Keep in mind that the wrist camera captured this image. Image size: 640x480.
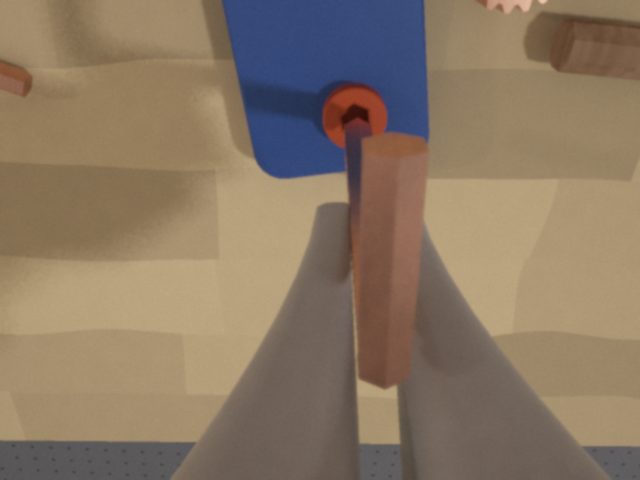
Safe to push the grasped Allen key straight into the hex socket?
No. Twist the grasped Allen key 7 degrees counterclockwise, as seen from its rear end. Then guide it straight in.
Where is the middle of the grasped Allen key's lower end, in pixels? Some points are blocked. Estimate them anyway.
(357, 131)
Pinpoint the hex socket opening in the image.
(355, 120)
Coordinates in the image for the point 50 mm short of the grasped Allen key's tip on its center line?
(368, 223)
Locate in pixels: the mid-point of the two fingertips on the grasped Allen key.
(367, 206)
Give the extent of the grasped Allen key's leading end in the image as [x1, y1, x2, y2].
[345, 119, 368, 143]
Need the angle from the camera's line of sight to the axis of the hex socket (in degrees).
19 degrees
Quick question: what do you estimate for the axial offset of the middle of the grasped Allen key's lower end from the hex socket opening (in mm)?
9.2 mm
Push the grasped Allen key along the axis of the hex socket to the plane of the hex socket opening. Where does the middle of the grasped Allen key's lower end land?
(355, 120)
